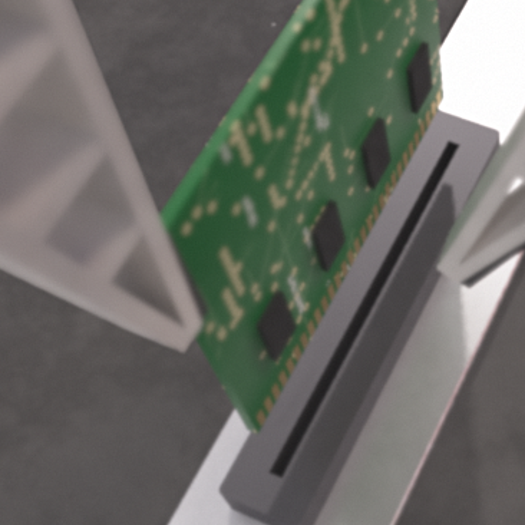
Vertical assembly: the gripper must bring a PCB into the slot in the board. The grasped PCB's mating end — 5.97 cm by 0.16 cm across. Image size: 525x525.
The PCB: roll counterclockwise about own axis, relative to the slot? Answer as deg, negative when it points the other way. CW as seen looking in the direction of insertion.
0
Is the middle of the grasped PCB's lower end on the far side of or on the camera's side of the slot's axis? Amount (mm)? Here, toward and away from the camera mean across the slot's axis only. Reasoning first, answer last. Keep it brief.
Bottom at [354, 250], slot at [372, 295]
Gap along the axis ≈ 8.9 mm
Pushed straight in, it lands at [361, 279]
Its miss has a component of 18.2 px away from the camera
Scale that way ≈ 5.86 px/mm
Offset = 18.2 / 5.86 = 3.1 mm
Answer: 3.1 mm to the far side
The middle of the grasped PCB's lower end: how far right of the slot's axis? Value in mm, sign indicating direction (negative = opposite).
-1.0
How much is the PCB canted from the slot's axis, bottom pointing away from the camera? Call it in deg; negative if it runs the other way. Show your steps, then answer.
If it were straight, the PCB would be seen about 30° from end-on
It's seen about 30° from end-on
Its rear end leans 30 - 30 = 0°
Answer: 0
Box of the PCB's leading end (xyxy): [251, 100, 442, 428]
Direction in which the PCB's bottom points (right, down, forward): [0.00, 0.51, 0.86]
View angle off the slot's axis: 28°
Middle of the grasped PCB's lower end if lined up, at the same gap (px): [365, 267]
